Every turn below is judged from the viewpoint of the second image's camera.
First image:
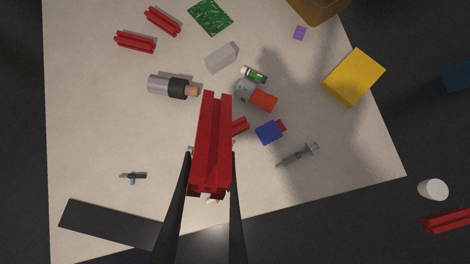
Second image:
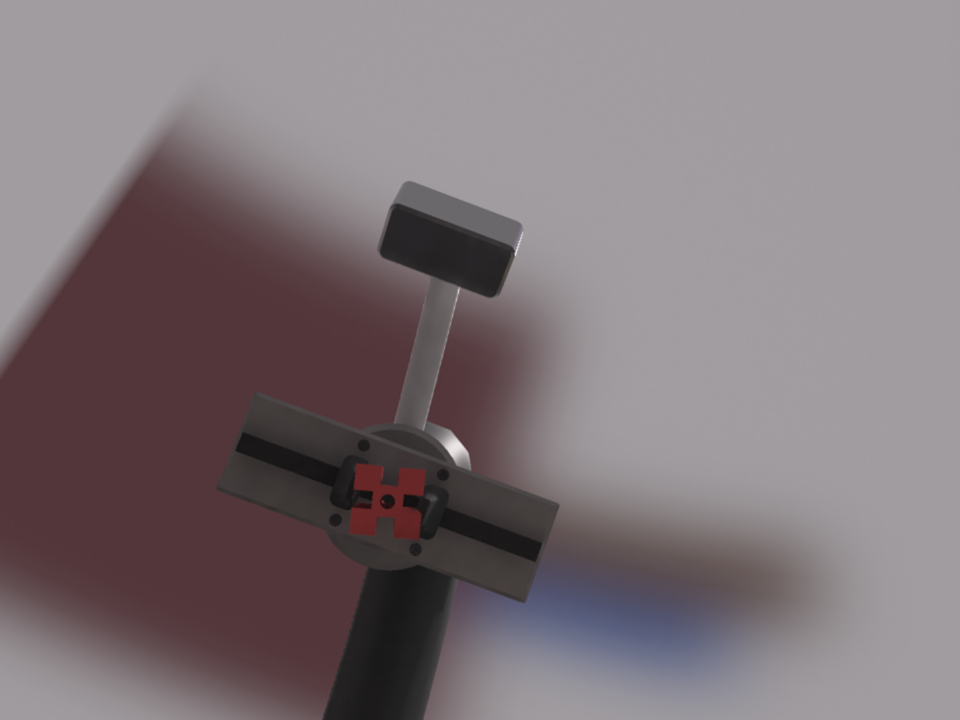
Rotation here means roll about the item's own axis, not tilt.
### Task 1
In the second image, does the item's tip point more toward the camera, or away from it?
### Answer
toward
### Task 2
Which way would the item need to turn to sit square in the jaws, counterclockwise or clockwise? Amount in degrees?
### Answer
clockwise, 15°
